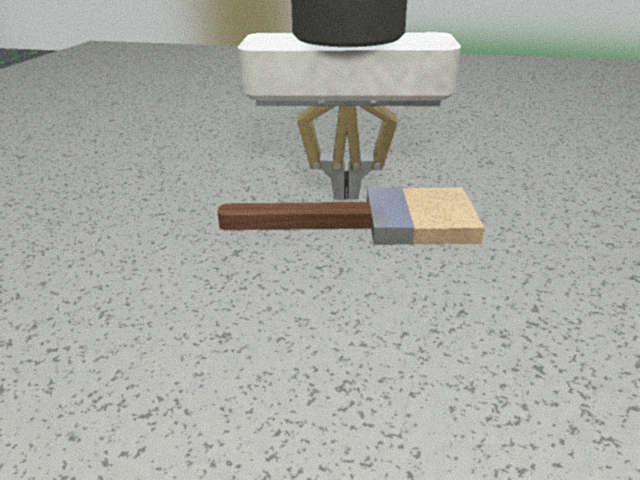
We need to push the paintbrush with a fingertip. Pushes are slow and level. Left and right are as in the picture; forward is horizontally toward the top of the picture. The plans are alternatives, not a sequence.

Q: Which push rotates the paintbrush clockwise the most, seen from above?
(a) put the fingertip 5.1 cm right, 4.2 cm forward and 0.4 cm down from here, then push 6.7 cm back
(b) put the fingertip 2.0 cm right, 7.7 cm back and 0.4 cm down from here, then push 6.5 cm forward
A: (a)

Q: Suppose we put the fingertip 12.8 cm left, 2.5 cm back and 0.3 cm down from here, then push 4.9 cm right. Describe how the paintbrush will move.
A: It slides along with almost no turn.

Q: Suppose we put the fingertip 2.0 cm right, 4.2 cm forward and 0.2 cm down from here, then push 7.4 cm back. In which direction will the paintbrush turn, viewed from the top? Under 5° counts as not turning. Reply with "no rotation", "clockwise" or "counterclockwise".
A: no rotation

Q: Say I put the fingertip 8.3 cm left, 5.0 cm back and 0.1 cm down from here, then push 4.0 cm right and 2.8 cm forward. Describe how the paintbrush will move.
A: It slides, and turns clockwise by about 15° (seen from above).

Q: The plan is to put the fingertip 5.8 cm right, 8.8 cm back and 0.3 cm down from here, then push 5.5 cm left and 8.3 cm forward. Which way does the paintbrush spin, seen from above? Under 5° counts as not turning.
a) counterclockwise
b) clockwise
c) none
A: c

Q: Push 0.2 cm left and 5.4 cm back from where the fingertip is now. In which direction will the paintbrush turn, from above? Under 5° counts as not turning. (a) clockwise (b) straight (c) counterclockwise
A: c

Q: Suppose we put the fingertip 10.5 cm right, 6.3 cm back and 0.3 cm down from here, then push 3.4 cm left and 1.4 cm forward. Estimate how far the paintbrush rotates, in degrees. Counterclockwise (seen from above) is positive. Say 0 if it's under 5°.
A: 0

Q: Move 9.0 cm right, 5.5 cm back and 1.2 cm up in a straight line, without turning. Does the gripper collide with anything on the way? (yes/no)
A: yes
